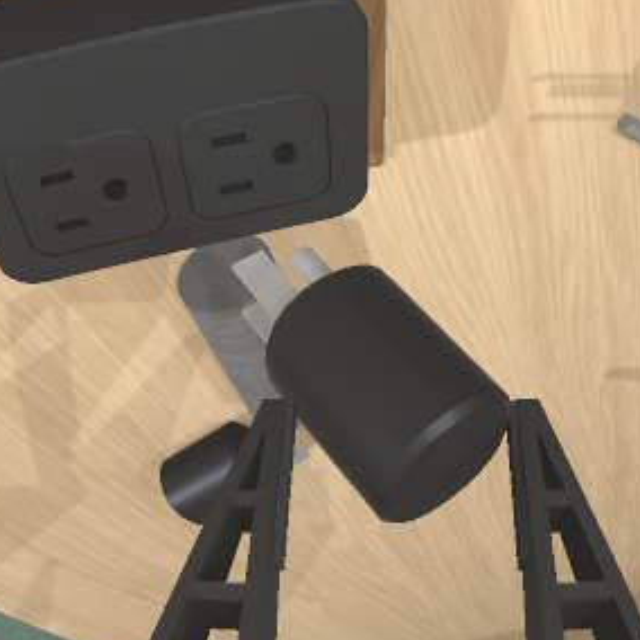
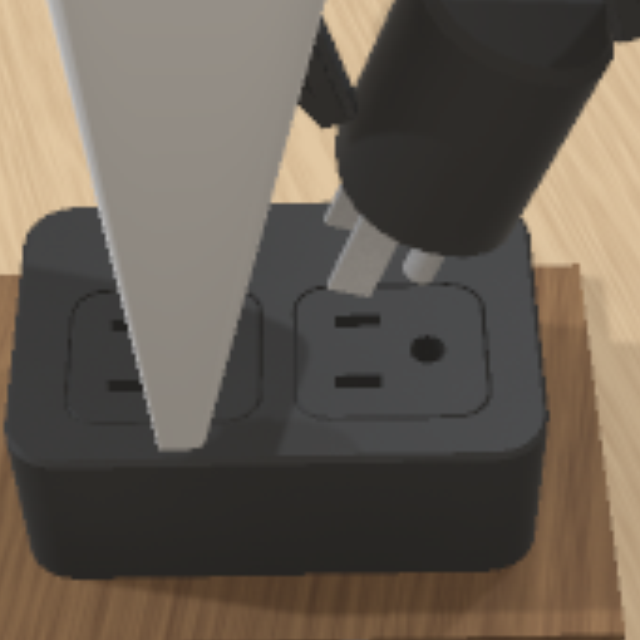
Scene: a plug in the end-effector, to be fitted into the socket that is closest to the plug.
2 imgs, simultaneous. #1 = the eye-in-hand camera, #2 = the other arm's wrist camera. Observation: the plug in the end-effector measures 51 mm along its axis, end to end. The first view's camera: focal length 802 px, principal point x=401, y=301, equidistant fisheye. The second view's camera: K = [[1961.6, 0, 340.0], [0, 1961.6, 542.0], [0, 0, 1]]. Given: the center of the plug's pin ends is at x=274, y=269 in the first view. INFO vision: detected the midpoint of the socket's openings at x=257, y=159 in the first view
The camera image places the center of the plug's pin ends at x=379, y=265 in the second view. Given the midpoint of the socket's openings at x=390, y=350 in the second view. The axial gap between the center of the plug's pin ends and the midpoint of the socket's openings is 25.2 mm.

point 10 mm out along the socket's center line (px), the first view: x=266, y=190
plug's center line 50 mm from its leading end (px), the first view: x=444, y=459
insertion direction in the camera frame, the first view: [-0.31, -0.73, 0.61]
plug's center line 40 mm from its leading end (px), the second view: x=485, y=60
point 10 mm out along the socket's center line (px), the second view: x=391, y=306
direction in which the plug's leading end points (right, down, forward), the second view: [-0.33, 0.56, 0.76]
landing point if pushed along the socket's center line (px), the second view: x=378, y=379
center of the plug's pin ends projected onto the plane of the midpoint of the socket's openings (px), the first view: x=250, y=184
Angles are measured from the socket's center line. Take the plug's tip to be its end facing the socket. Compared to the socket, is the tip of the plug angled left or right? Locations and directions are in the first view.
Left.
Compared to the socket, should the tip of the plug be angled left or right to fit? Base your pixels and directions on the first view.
Right.
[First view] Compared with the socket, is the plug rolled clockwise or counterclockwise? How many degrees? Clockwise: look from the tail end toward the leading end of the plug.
counterclockwise, 1.5 degrees
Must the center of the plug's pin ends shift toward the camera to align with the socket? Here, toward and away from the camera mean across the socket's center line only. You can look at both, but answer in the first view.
yes
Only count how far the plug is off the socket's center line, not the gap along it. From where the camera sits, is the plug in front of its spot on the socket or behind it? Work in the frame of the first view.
behind
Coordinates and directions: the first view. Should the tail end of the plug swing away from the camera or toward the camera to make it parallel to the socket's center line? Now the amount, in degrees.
toward, 2.7 degrees
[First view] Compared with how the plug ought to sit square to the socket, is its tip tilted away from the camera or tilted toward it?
Toward it
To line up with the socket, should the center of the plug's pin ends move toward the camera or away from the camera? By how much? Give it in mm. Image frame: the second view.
away, 6.2 mm
